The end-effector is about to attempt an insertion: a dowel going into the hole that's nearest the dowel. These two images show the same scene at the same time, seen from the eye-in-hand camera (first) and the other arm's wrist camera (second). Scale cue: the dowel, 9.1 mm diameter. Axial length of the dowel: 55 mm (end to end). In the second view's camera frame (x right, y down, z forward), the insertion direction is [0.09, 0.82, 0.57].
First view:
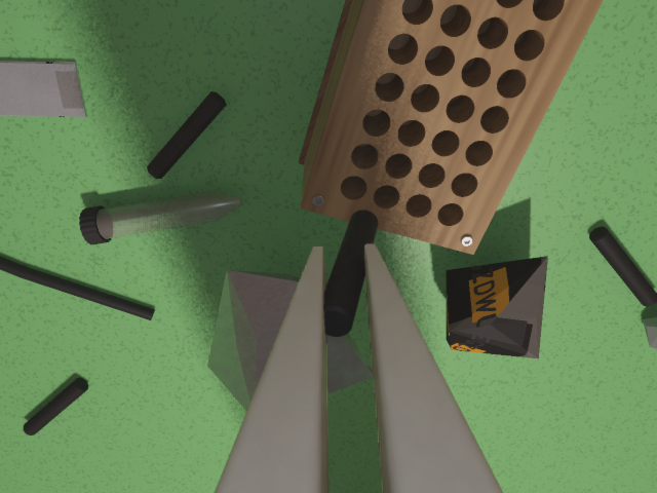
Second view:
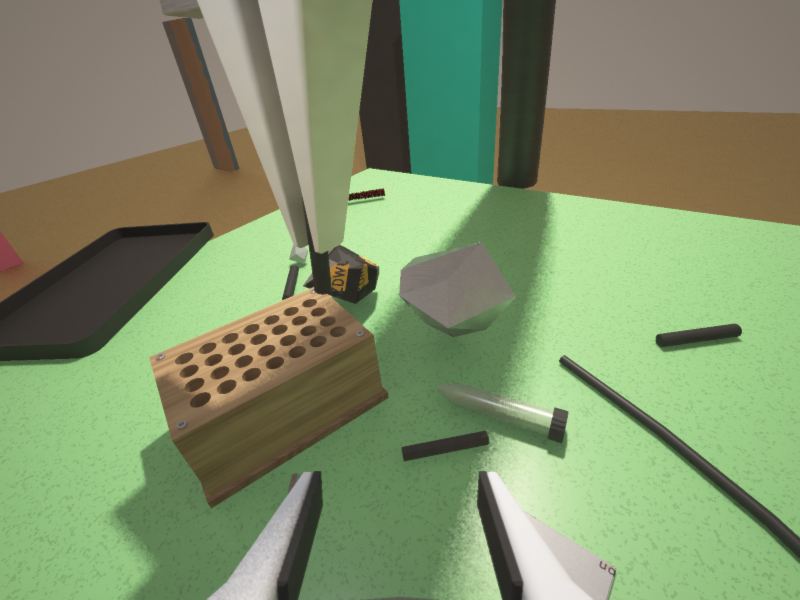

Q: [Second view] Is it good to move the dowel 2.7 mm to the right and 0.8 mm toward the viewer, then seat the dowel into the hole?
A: No. Swing the dowel's tail end 5 degrees to the left and 10 degrees away from the viewer, pivoting on its tip. Then make that move, and push it straight in.
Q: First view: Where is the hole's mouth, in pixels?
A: (353, 188)
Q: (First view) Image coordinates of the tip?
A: (364, 221)
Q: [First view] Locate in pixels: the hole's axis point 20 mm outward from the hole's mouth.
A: (355, 213)
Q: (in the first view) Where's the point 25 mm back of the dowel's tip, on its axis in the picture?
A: (352, 260)
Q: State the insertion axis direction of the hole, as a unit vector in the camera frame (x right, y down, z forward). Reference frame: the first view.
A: [0.00, -0.51, 0.86]
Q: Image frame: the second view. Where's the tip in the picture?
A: (323, 290)
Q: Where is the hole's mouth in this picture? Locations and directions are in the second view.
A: (338, 331)
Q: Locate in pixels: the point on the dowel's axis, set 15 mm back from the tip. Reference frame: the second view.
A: (320, 267)
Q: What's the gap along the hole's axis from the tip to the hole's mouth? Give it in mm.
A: 29.0 mm
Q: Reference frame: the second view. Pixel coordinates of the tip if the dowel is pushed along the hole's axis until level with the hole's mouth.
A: (333, 331)
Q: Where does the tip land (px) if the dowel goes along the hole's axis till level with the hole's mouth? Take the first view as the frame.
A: (359, 183)
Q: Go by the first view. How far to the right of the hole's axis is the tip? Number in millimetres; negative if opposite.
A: 2.4
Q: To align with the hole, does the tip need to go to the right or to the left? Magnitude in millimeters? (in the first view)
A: 2.4 mm left
